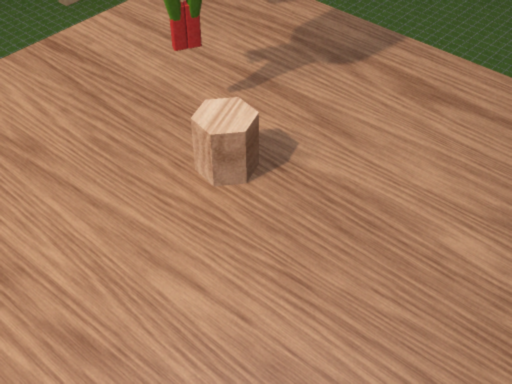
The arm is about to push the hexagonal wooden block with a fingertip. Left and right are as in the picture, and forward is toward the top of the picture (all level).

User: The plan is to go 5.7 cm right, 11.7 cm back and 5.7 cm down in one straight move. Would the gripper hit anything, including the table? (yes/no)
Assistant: yes
